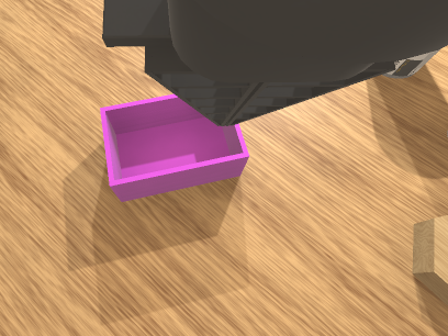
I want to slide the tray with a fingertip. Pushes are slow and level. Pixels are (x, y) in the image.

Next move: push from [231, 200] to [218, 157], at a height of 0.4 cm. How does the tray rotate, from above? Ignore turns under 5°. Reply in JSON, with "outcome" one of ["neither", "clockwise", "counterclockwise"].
{"outcome": "counterclockwise"}
